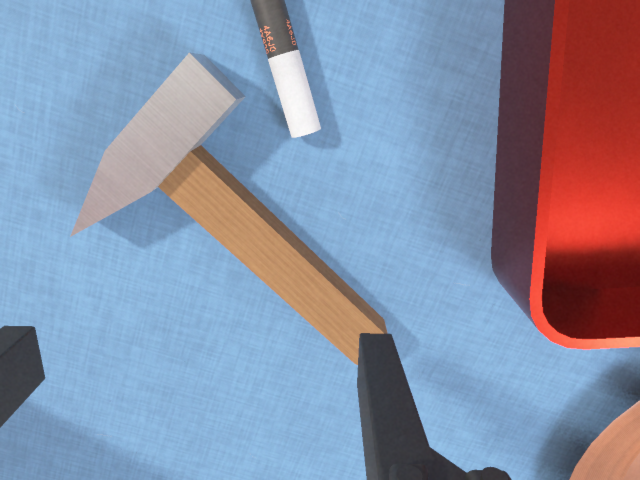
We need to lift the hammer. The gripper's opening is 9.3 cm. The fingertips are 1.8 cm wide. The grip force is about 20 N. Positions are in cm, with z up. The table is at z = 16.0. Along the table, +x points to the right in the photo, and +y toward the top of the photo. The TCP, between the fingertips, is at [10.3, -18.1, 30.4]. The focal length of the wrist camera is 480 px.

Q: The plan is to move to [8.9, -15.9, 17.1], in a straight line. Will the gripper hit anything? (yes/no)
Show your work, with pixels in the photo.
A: Path of the gripper's tip: [199, 356] to [231, 183]
Height above the table: 14.4 cm to 1.1 cm
After 11.8 cm, a finger hits the hammer at [137, 199].
Answer: yes
